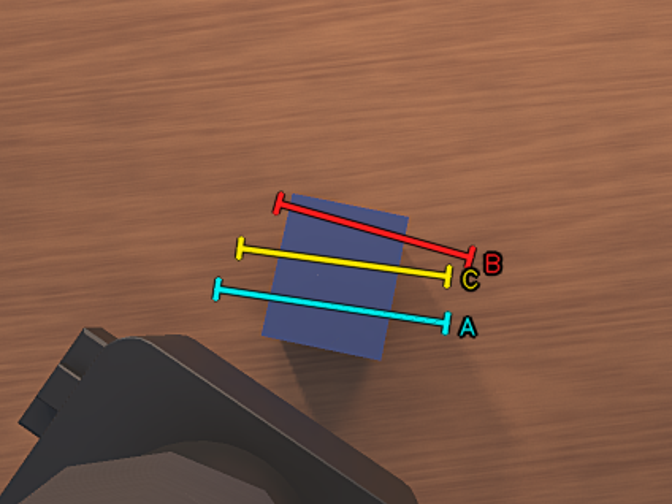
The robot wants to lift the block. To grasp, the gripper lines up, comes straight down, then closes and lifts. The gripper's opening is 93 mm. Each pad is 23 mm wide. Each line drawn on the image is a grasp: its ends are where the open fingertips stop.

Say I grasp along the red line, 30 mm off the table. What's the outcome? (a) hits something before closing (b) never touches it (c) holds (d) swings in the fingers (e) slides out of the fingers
c
